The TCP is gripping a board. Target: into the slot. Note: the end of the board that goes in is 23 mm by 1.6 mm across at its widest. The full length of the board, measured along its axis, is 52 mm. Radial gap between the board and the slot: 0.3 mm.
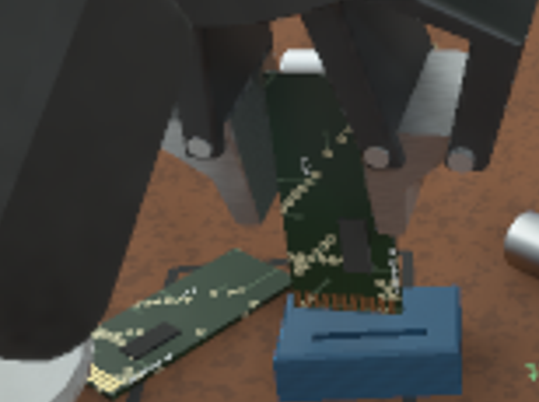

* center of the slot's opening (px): (369, 334)
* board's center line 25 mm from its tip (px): (336, 200)
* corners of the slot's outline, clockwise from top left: (313, 333), (427, 328), (426, 335), (311, 340)
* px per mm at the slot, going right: 4.9
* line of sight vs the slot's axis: 54°
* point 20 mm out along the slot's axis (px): (361, 252)
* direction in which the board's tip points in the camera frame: [0.05, 0.93, 0.36]
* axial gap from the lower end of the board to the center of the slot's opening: 6 mm
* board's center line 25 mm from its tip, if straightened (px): (338, 204)
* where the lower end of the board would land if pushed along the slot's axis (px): (351, 333)

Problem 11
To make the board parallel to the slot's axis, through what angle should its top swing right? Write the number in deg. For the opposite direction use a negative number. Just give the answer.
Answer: 1

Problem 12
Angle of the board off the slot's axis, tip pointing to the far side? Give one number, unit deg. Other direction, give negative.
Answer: -4

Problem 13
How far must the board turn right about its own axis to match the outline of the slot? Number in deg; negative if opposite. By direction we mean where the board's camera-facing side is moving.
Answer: 14

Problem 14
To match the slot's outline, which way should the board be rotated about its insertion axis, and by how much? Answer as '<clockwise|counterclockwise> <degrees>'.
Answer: counterclockwise 14
